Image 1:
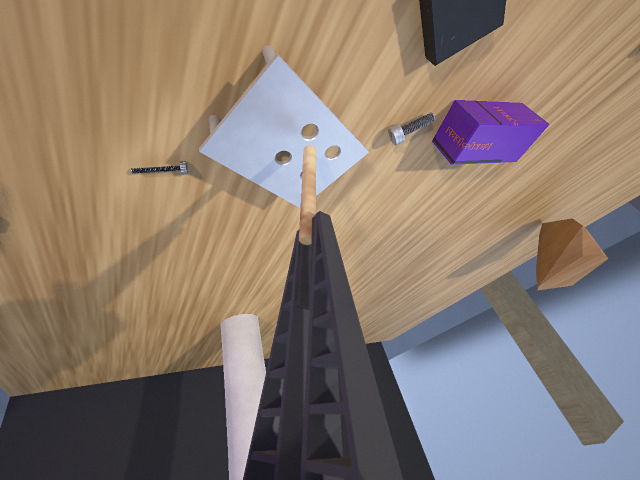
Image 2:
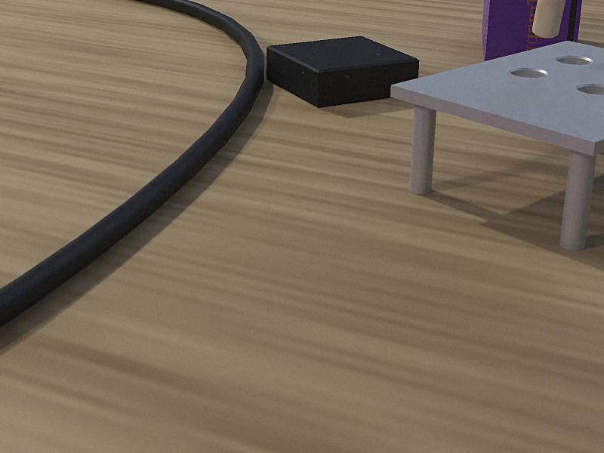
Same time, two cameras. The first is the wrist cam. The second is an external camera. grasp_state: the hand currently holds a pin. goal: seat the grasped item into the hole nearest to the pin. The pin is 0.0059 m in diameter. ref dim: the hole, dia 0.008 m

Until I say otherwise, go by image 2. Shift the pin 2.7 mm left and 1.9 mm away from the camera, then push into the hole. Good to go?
No. Tilt the pin's tail end 5 deg left and 15 deg away from the camera, pivoting on its tip. Then make that move, and guide it straight in.
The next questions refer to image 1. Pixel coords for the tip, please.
(310, 150)
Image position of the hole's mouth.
(309, 132)
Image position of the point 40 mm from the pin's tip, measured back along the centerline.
(307, 220)
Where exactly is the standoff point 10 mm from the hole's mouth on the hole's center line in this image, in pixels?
(315, 145)
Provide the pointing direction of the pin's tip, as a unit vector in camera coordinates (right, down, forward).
[0.00, -0.83, 0.55]
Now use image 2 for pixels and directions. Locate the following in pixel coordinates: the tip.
(545, 32)
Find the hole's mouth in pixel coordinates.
(528, 72)
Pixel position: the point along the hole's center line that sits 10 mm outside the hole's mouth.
(532, 29)
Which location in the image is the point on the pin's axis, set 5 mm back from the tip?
(549, 12)
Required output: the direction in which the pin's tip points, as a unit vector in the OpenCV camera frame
[-0.04, 0.78, 0.62]
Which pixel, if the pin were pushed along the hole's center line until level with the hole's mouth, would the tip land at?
(540, 75)
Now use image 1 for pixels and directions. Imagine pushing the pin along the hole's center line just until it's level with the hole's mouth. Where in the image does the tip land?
(304, 137)
